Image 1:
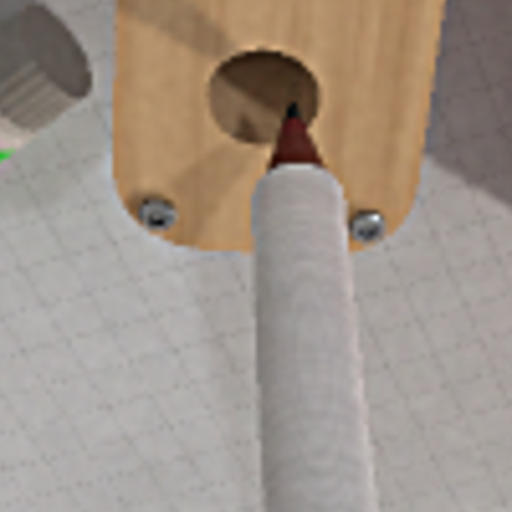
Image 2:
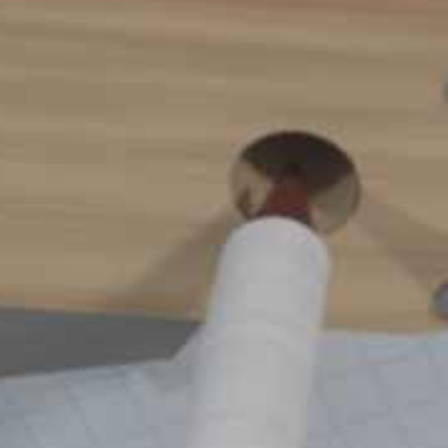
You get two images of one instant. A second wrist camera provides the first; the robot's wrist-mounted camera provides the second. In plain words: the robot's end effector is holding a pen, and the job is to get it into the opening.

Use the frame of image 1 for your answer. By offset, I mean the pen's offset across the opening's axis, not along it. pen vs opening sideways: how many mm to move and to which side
3.4 mm, left

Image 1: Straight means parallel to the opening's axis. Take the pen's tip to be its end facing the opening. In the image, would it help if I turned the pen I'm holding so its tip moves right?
Yes
